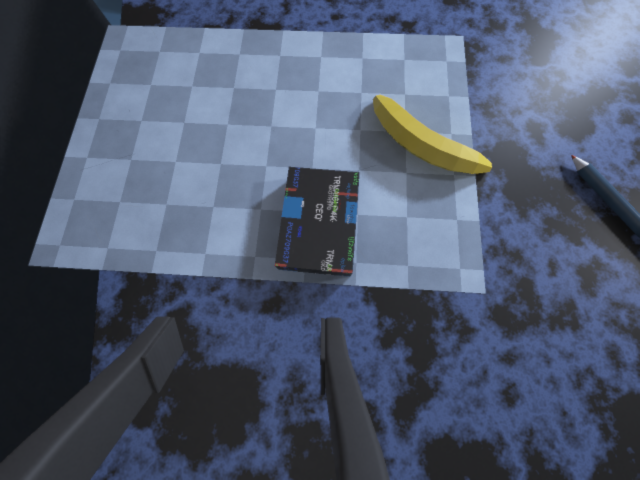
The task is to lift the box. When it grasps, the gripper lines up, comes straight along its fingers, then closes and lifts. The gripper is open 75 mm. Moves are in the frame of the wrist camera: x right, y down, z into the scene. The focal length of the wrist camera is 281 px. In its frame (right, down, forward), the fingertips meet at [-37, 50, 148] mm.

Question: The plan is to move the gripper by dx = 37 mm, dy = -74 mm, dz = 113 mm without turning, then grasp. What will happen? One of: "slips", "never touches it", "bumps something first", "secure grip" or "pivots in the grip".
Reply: secure grip
